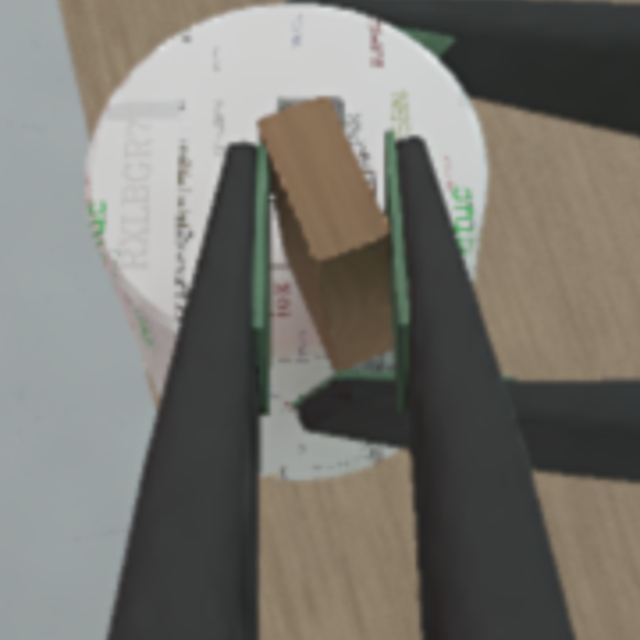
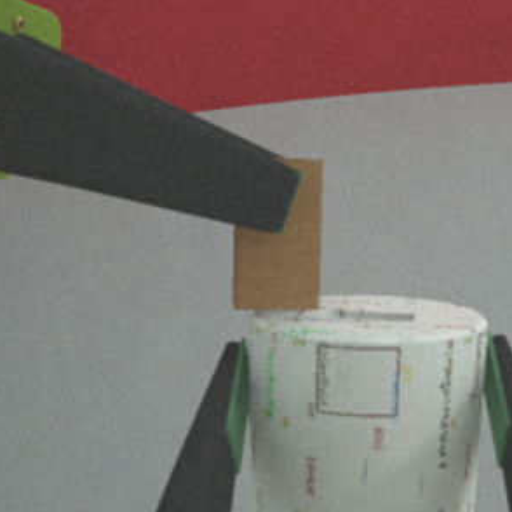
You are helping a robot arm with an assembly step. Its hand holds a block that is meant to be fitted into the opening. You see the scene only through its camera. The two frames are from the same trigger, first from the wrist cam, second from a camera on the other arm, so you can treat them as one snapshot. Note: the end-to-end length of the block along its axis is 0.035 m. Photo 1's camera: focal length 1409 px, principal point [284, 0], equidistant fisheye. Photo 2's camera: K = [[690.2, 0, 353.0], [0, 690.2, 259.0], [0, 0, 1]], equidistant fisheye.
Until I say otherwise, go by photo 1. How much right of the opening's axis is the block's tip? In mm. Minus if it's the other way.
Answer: 2
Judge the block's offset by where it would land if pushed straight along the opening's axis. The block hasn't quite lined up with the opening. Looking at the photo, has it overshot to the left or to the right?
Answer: It has overshot to the right.
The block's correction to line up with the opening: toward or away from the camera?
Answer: Away
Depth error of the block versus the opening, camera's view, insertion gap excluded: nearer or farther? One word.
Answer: nearer
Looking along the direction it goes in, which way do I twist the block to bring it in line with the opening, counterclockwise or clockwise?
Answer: Twist it 20° clockwise.
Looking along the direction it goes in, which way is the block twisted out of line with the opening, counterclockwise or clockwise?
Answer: It's twisted 20° counterclockwise out of line.
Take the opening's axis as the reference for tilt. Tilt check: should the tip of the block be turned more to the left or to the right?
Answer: left
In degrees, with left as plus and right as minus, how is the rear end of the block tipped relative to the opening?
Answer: +2°
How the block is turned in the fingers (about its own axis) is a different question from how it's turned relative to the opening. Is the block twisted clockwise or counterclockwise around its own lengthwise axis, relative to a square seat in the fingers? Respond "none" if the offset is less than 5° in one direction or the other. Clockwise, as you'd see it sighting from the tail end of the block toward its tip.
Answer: counterclockwise
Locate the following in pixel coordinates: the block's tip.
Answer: [338, 298]
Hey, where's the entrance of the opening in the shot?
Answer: [311, 159]
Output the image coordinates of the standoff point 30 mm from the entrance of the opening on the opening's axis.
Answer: [301, 42]
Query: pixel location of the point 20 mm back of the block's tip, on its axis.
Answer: [329, 232]
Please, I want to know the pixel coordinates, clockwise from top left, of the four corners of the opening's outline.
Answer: [275, 98], [344, 95], [349, 224], [276, 226]
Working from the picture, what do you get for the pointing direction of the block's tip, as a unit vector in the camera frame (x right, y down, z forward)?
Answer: [0.09, 0.58, 0.81]
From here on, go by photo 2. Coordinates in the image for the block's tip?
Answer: [275, 307]
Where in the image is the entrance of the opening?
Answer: [370, 315]
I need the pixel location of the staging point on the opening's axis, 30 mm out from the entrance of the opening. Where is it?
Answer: [373, 188]
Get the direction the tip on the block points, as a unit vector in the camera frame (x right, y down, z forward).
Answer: [-0.03, 1.00, 0.07]
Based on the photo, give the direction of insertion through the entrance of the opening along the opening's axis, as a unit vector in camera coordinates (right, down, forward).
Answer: [-0.03, 0.99, 0.10]
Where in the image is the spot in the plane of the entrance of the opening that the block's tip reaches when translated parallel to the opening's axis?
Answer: [275, 313]
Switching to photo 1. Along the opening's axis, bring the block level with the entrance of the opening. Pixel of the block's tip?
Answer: [338, 302]
